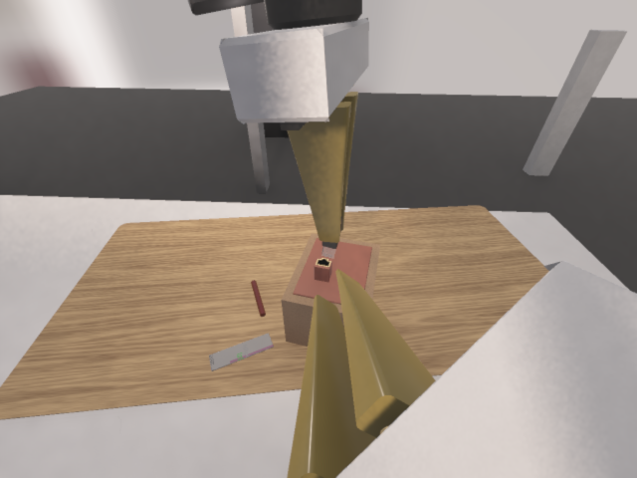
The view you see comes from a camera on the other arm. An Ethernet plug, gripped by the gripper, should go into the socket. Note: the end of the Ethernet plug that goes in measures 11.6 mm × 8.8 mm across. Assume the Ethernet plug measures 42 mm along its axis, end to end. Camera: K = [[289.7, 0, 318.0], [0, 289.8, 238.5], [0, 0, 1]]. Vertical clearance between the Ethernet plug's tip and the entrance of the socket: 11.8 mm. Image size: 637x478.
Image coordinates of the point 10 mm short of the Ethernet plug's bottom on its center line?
[329, 247]

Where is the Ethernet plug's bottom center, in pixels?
[328, 255]

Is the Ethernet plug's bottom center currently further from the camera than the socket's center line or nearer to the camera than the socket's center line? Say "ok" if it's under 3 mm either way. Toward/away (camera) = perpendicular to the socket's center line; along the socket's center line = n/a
ok

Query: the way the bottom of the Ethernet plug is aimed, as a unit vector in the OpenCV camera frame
[-0.11, 0.76, 0.64]

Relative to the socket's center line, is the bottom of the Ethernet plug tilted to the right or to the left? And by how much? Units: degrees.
left, 6.0°

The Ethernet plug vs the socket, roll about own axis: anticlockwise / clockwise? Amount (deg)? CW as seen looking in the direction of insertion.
Unclear from this view: probably between 12.0° clockwise and 17.0° anticlockwise. I'd look again from closer, or from another side.

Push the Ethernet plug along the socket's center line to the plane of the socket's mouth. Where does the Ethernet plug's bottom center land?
[327, 264]

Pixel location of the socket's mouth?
[323, 262]

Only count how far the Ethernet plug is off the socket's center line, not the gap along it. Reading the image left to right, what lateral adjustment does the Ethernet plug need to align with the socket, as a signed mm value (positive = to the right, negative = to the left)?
-4.5 mm

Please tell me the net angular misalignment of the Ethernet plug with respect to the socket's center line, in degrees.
6.0°
